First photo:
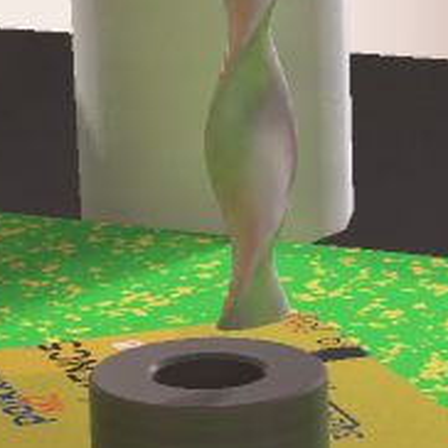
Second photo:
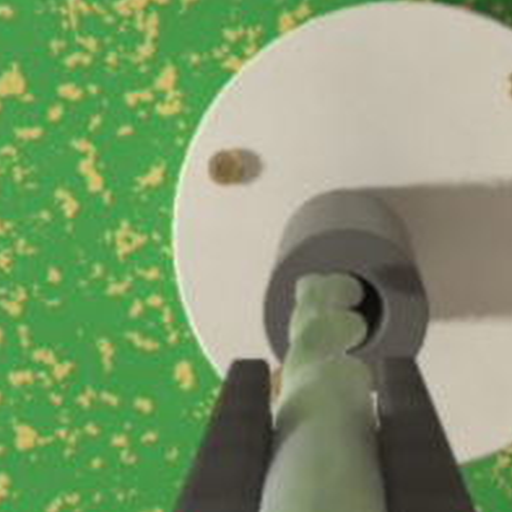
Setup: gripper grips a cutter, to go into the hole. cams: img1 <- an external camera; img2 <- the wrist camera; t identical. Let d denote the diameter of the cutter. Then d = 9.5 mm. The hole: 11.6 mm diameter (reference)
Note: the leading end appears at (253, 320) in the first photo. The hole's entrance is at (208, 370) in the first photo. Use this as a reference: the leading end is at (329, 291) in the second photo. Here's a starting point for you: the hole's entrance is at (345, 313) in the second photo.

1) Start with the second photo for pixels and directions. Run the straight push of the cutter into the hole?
No. Move the cutter 2 mm to the right and 4 mm toward the bottom of the picture. Then slide it straight in.
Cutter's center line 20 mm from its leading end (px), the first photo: (250, 129)
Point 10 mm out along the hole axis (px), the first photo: (205, 276)
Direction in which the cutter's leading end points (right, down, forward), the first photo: [0.02, 0.97, 0.24]
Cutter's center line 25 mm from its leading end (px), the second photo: (328, 329)
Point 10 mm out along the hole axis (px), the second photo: (345, 328)
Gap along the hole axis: 5 mm
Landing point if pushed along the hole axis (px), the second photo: (329, 283)
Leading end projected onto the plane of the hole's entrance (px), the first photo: (255, 371)
